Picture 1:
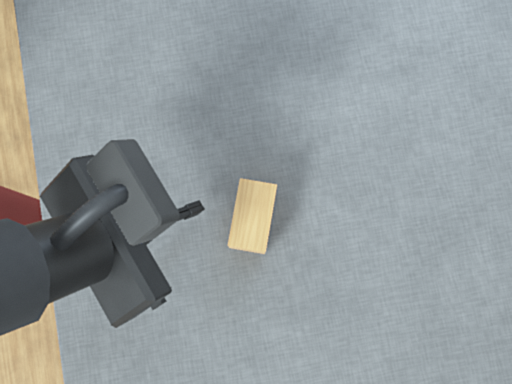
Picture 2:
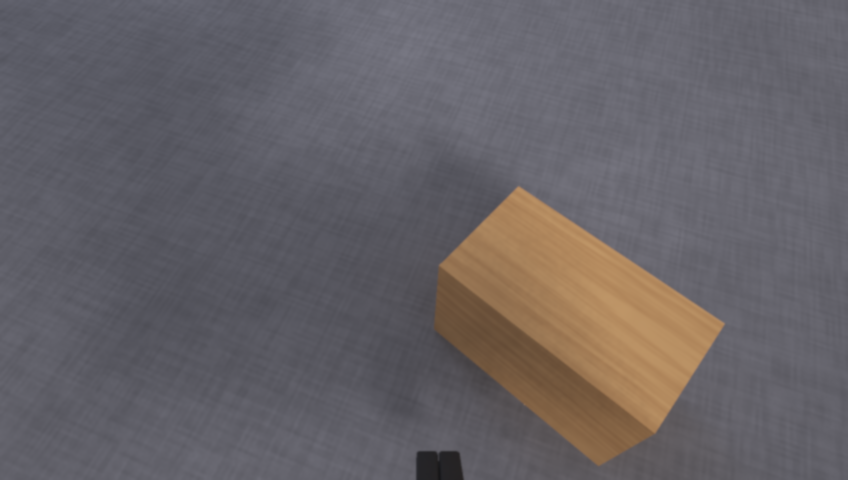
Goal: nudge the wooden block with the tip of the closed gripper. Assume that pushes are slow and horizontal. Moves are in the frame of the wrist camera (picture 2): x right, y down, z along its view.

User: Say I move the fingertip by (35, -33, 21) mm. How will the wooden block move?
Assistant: It slides along with almost no turn.

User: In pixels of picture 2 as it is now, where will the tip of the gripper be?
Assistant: (554, 331)

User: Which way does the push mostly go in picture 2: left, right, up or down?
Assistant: up

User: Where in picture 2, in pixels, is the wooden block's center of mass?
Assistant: (558, 326)

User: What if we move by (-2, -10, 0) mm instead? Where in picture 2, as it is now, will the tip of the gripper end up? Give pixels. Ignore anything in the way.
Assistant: (429, 436)

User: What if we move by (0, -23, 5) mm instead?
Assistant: (437, 380)
